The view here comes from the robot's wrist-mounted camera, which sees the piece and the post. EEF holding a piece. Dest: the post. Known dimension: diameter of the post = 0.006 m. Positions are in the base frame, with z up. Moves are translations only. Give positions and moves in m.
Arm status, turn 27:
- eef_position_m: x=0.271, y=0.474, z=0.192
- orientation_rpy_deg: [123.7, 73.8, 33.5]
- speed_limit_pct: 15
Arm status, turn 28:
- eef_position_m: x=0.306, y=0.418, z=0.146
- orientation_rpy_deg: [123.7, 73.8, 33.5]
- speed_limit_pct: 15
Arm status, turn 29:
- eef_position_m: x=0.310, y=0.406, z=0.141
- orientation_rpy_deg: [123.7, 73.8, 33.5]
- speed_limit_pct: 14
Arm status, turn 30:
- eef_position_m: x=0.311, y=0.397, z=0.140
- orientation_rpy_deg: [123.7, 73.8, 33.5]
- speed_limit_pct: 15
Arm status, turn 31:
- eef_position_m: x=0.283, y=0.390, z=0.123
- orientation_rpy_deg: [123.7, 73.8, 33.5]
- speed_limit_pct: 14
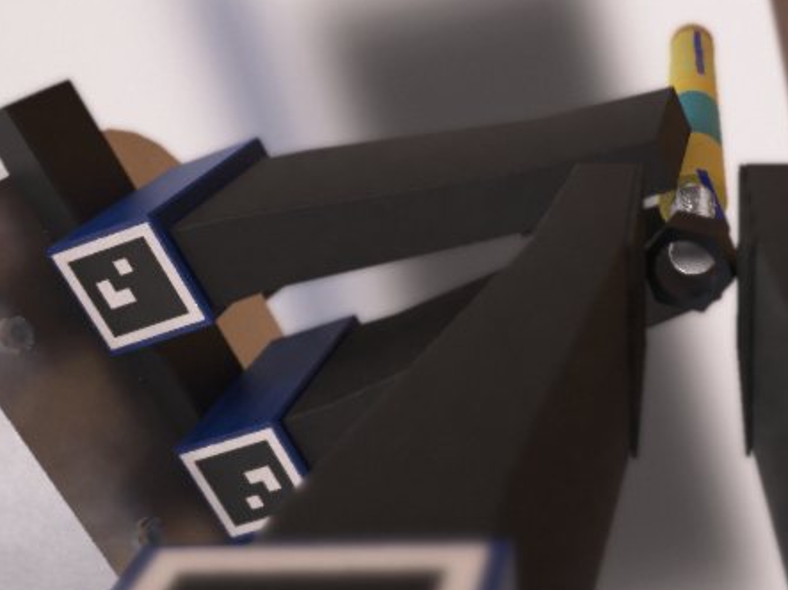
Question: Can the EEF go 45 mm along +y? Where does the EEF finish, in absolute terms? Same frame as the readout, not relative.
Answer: x=0.283, y=0.435, z=0.123

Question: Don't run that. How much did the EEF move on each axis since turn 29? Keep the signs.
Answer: x=-0.027, y=-0.016, z=-0.018
